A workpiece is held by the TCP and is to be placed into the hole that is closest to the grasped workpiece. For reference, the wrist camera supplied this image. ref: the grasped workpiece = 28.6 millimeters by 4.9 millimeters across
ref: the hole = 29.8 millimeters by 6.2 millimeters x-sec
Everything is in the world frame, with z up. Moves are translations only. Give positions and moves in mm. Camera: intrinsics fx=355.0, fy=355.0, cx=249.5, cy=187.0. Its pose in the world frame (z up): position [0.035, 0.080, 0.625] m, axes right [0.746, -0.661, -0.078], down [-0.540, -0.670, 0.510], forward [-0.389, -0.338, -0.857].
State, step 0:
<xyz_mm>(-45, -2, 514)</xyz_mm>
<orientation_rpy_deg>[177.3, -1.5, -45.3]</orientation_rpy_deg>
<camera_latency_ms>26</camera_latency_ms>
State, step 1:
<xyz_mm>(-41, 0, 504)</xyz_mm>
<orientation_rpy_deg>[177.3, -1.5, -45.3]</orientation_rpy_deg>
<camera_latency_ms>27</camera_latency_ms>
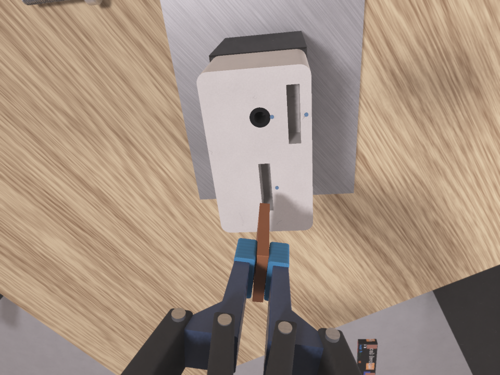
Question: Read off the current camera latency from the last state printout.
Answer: 27 ms
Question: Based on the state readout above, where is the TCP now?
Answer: (-41, 0, 504)
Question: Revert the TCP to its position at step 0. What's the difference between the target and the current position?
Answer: (-4, -2, 10)
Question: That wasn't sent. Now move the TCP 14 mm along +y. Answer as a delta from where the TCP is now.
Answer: (0, 14, 0)
